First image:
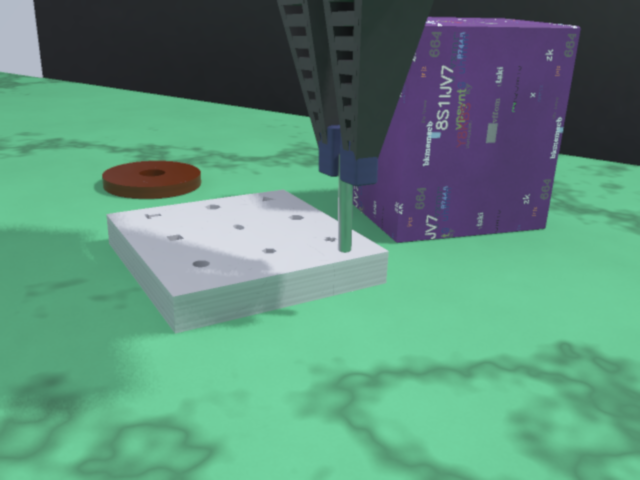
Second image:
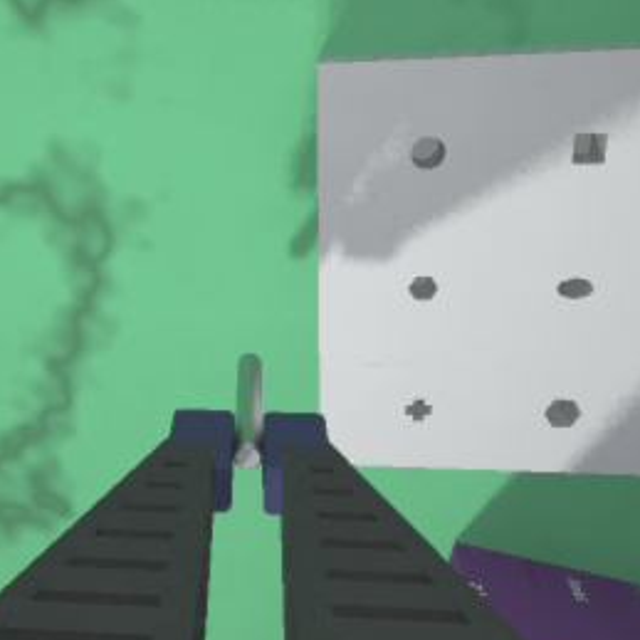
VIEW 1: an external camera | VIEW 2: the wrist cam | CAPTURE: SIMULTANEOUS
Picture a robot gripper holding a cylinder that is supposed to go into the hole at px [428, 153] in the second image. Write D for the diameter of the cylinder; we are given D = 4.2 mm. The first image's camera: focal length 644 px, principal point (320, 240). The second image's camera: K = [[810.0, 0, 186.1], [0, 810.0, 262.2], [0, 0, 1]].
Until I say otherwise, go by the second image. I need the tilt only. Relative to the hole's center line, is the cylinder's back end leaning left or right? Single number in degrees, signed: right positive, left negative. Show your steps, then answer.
Leading end at (249, 363)
20 mm back along its center line: (248, 423)
If it were straight, that would be at (238, 422)
The difference has a component of 9.9 px right
At about 6.67 px/mm, that's 9.9 / 6.67 = 1.5 mm
Its back end leans asin(1.5 / 20) = 4° that way, so its leading end points left
Answer: 4
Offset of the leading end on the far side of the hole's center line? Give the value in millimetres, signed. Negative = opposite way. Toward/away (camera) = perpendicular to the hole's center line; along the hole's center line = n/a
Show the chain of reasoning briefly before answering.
The second image: leading end at (249, 363), hole at (428, 153)
The first image: leading end at (344, 250), hole at (201, 263)
Let g be the gap along the axis, d the offset away from the second image's camera, and s the offset to the right in the second image
s ≈ -31.1 mm
In the second image it looks 15.7 mm out along the axis: 0.24 g + 0.86 d + 0.46 s = 15.7
In the first image it looks 1.9 mm out along the axis: 0.91 g + 0.16 d + 0.37 s = 1.9
Solving: g = 9.0 mm, d = 32.4 mm
Answer: 32.4
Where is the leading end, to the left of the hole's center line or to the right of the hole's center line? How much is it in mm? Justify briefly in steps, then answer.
Leading end at (249, 363), hole at (428, 153)
Gap along the axis ≈ 9.3 mm
Pushed straight in, it lands at (254, 340)
Its miss has a component of 182.6 px left
Scale that way ≈ 5.88 px/mm
Offset = 182.6 / 5.88 = 31.1 mm
Answer: left, 31.1 mm
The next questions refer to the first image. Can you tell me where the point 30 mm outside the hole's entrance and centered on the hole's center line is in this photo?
(197, 170)
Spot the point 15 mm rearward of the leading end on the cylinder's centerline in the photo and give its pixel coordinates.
(345, 201)
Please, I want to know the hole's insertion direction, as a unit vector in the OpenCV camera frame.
[-0.03, 0.93, 0.37]
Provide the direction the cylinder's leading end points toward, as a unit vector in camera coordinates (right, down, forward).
[0.00, 0.95, 0.31]
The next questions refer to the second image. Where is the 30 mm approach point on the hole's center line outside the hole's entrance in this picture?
(456, 200)
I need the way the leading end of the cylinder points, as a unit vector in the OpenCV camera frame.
[0.08, -0.33, 0.94]
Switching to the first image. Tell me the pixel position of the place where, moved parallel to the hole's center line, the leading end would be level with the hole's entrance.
(343, 279)
